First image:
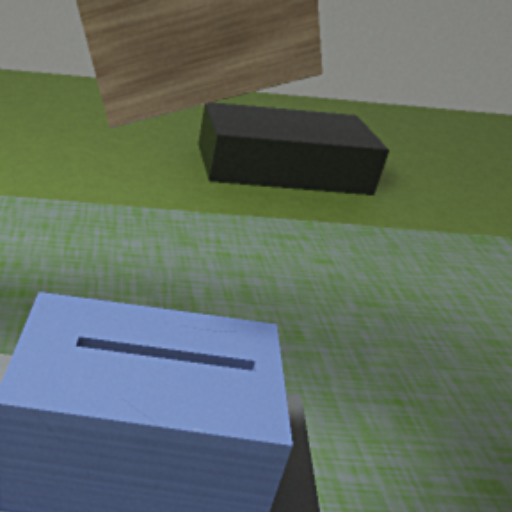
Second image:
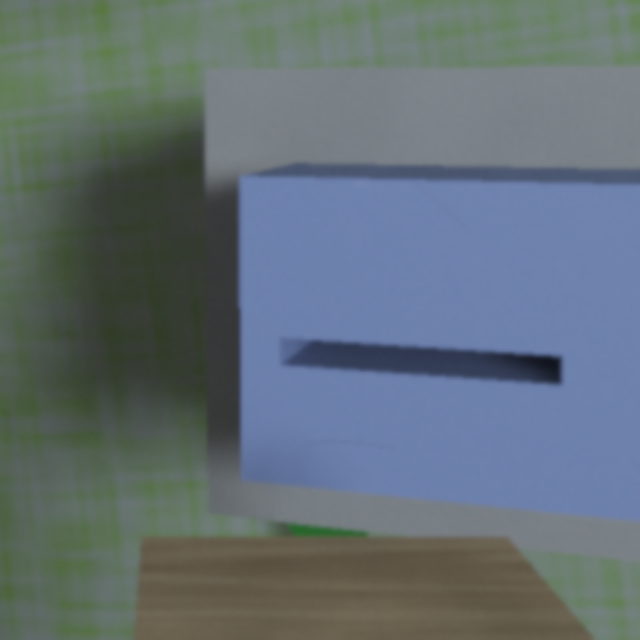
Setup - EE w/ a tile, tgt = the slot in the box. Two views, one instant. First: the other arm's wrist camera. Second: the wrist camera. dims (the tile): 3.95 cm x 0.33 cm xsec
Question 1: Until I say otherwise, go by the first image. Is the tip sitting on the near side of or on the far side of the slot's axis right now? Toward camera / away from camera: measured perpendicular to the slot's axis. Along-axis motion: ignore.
far side

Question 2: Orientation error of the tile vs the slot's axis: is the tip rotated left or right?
right

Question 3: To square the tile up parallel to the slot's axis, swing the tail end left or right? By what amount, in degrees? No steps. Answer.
right, 20 degrees

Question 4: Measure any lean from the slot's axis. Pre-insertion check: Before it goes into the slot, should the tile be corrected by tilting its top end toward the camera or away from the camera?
Its top end should be tilted 4° away from the camera.

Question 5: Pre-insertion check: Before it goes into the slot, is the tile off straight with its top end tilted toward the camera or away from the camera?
Its top end is tilted 4° toward the camera.
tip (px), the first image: (211, 99)
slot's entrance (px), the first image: (165, 353)
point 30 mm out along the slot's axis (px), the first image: (187, 226)
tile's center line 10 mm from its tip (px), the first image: (202, 41)
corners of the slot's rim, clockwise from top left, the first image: (78, 336), (255, 360), (256, 371), (75, 346)
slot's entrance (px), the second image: (415, 360)
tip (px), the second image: (324, 552)
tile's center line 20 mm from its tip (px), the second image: (348, 615)
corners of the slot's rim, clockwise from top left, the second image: (279, 337), (562, 355), (562, 385), (279, 365)
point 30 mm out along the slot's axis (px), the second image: (372, 409)
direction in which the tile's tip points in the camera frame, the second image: [0.00, 0.07, 1.00]
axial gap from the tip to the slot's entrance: 50 mm
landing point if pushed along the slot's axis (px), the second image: (409, 435)
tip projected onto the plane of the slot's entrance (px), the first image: (172, 329)

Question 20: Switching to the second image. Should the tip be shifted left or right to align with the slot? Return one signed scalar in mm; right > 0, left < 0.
1
